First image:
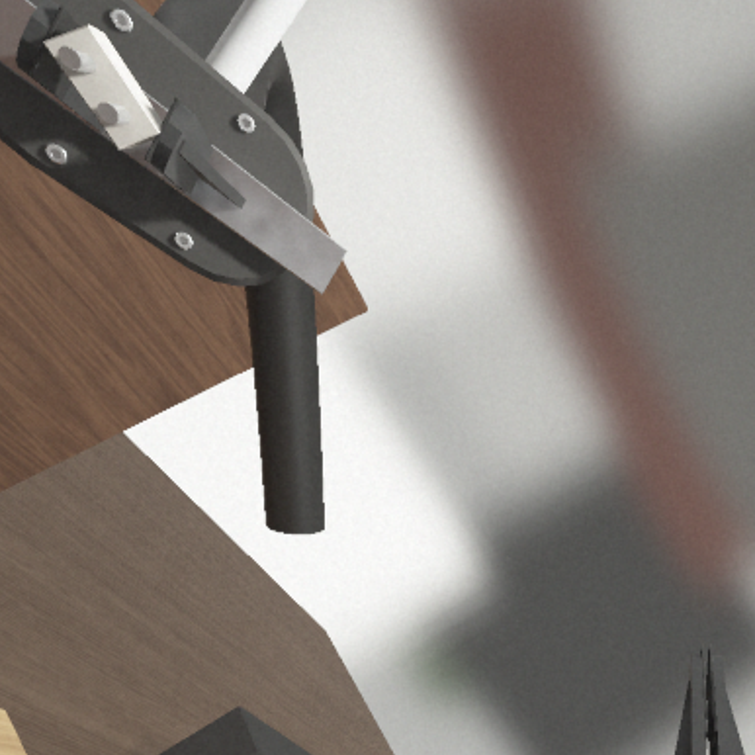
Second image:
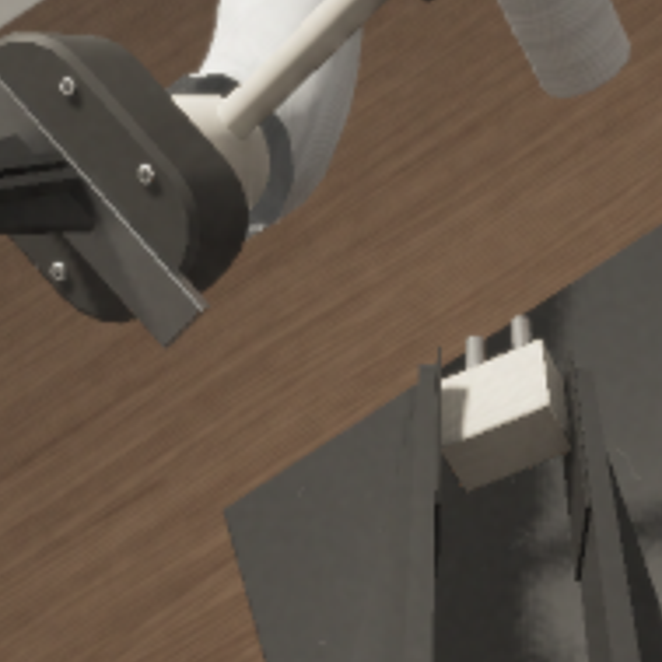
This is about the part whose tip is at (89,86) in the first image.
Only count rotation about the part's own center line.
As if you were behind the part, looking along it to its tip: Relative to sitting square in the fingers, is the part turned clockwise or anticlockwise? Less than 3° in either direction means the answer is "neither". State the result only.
anticlockwise

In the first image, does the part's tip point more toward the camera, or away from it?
toward

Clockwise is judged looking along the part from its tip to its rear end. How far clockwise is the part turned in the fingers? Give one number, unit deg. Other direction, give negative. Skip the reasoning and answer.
+28
